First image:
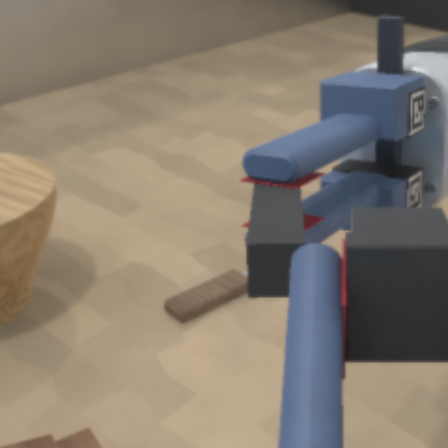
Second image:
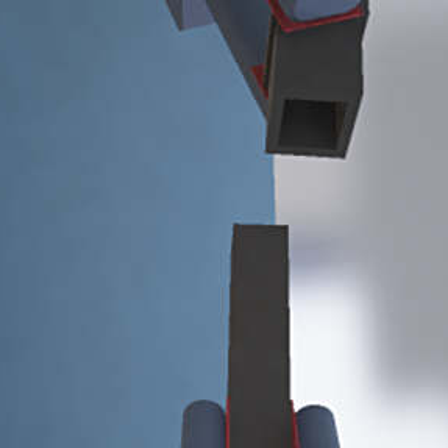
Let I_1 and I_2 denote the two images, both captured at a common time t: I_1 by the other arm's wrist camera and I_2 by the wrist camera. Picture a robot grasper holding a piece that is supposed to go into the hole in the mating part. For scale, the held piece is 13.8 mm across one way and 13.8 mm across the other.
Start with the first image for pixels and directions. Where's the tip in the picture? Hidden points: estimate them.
(276, 270)
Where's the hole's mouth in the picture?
(395, 250)
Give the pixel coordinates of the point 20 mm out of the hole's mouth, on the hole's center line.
(389, 225)
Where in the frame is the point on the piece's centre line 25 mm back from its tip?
(277, 236)
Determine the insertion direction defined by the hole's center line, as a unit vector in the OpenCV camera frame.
[0.00, 0.24, -0.97]
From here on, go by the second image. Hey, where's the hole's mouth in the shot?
(311, 125)
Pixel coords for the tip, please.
(258, 240)
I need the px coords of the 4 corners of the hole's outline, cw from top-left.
(284, 98), (348, 102), (336, 149), (277, 146)
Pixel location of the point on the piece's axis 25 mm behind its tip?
(258, 325)
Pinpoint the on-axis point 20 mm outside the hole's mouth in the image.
(310, 191)
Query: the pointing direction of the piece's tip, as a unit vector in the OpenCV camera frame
[0.05, -0.92, 0.39]
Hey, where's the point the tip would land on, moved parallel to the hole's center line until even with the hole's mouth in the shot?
(260, 202)
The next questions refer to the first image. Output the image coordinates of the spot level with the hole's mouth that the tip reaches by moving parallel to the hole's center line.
(272, 289)
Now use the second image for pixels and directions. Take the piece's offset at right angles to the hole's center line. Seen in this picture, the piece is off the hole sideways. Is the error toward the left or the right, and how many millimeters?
Toward the left, 11.6 mm
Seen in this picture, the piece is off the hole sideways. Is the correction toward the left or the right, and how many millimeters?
Toward the right, 11.6 mm
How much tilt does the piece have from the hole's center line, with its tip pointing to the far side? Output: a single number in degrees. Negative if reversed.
-4
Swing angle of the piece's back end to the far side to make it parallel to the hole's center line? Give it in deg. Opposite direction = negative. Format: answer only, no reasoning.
-4
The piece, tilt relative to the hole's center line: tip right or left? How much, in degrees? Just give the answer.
3° left
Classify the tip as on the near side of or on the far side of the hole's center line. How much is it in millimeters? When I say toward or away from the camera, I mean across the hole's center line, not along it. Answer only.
26.4 mm to the far side
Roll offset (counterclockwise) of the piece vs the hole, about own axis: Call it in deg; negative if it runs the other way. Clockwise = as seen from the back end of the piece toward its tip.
0
